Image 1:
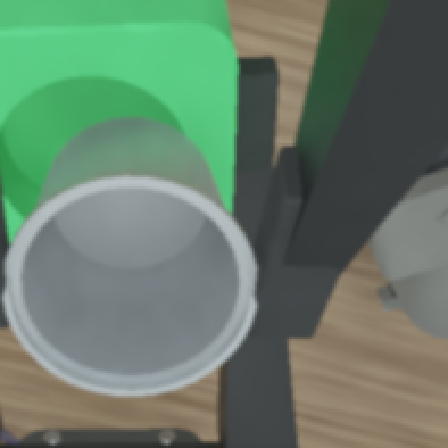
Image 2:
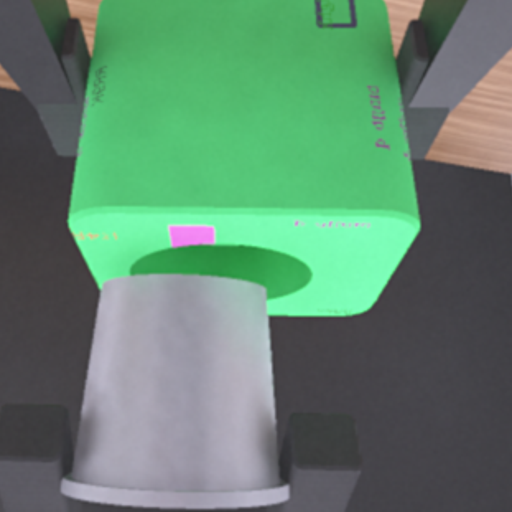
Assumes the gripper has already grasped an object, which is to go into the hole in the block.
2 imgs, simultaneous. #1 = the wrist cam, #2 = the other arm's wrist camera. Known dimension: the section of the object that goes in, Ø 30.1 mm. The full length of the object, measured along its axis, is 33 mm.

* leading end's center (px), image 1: (129, 196)
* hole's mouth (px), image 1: (91, 164)
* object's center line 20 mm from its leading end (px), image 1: (129, 251)
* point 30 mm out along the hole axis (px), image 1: (84, 271)
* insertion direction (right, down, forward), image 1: [0.04, -0.61, 0.79]
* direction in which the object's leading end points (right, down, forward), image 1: [0.04, -0.48, 0.88]
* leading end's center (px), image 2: (184, 288)
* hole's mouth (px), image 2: (220, 277)
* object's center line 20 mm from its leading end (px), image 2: (179, 407)
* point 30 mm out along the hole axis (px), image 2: (218, 450)
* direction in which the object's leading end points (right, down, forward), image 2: [0.03, -0.92, 0.39]
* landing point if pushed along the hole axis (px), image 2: (185, 268)
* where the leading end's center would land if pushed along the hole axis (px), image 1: (129, 184)
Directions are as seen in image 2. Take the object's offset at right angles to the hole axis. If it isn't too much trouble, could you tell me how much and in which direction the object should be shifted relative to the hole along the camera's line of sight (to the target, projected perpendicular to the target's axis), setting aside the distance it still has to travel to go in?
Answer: 4 mm away from the camera
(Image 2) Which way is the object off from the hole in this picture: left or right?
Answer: left
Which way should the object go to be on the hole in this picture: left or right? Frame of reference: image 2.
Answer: right
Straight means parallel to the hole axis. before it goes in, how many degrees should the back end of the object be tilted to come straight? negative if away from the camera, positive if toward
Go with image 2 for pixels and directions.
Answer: +9°
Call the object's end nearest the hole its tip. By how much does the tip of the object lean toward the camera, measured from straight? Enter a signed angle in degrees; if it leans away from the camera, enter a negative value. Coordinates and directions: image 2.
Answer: 9°
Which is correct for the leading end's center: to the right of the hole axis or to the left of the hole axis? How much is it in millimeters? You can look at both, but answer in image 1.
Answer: 7 mm right
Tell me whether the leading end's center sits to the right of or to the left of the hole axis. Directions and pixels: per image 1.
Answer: right
